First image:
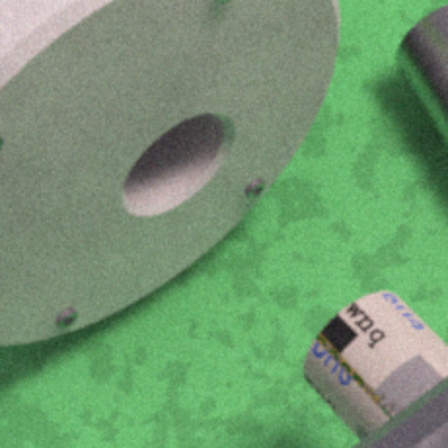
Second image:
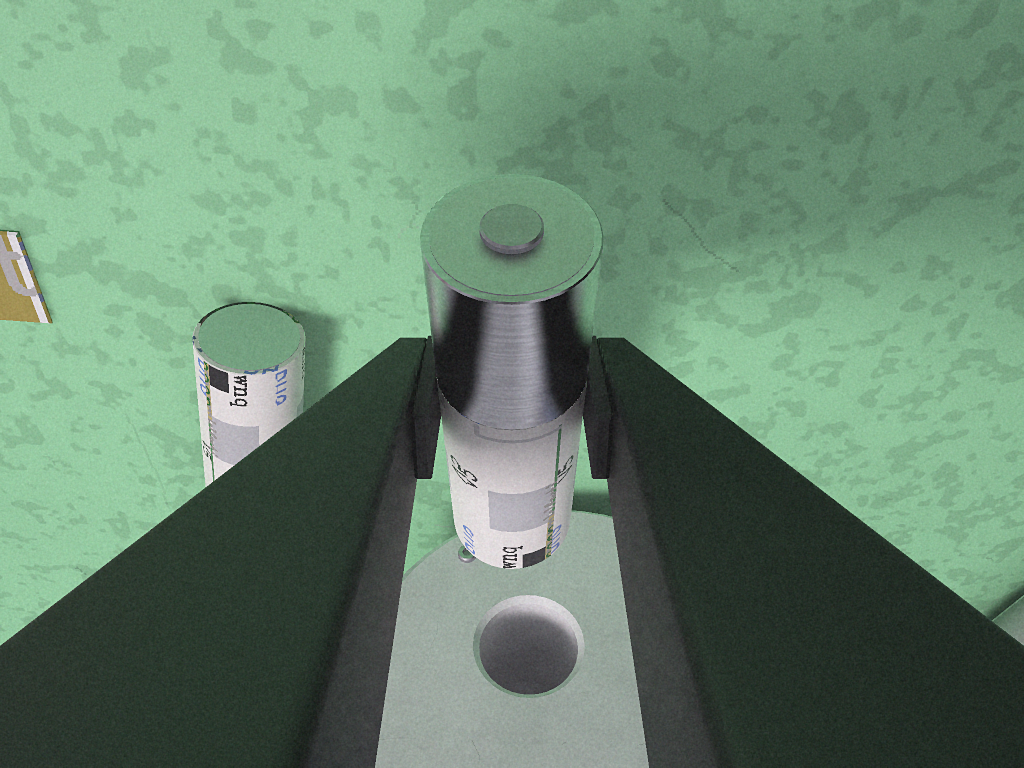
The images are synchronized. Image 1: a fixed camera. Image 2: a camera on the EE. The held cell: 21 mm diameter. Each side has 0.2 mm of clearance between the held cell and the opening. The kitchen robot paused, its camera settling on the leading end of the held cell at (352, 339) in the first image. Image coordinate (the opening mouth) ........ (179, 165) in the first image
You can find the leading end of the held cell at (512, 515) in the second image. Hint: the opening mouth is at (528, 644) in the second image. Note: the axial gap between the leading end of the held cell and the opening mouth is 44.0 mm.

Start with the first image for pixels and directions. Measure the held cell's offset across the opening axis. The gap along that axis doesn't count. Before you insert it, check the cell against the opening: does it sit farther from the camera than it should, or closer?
Farther
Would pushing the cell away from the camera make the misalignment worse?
Yes
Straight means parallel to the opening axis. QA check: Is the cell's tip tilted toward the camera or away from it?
The tip is tilted 9° away from the camera.
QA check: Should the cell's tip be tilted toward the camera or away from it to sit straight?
The tip should be tilted 9° toward the camera.
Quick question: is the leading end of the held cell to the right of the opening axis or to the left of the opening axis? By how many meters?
Right, 0.0031 m
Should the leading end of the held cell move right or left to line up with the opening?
Left
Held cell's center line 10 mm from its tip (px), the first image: (389, 378)
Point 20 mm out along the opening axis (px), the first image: (248, 246)
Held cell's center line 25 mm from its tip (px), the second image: (512, 441)
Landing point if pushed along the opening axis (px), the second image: (512, 637)
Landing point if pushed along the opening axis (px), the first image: (196, 158)
